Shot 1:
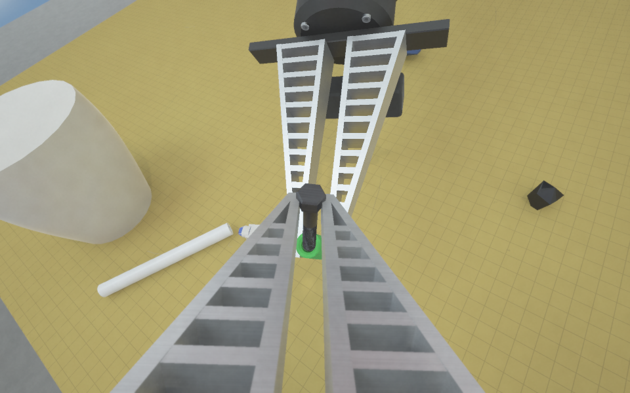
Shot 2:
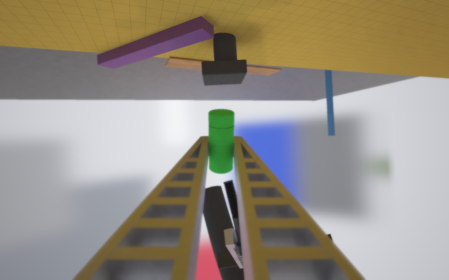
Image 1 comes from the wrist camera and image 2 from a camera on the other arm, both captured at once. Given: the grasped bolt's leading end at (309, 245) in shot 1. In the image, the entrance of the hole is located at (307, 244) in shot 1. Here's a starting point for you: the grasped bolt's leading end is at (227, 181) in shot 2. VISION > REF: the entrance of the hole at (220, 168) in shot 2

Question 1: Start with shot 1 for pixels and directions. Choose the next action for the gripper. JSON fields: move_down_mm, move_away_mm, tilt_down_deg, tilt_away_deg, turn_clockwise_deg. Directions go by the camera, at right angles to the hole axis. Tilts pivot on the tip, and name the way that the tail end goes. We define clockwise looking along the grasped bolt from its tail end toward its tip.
{"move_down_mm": -0.3, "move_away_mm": 4.0, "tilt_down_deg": 28, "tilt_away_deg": 15, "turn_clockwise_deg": 0}
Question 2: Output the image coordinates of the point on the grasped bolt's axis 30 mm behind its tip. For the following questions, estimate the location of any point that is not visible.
(310, 207)
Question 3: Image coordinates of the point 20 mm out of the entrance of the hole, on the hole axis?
(291, 241)
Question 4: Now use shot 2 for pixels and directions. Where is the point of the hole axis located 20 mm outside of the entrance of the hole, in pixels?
(220, 198)
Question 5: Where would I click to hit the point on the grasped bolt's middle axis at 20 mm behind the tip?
(237, 216)
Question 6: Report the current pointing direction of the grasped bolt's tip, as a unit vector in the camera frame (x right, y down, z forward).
[-0.25, -0.96, 0.08]
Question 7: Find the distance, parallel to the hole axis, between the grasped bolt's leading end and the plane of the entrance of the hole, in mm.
8 mm
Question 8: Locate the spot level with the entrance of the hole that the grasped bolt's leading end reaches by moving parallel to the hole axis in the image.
(228, 167)
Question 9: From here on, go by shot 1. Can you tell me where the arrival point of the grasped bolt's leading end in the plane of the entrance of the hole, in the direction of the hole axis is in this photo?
(314, 247)
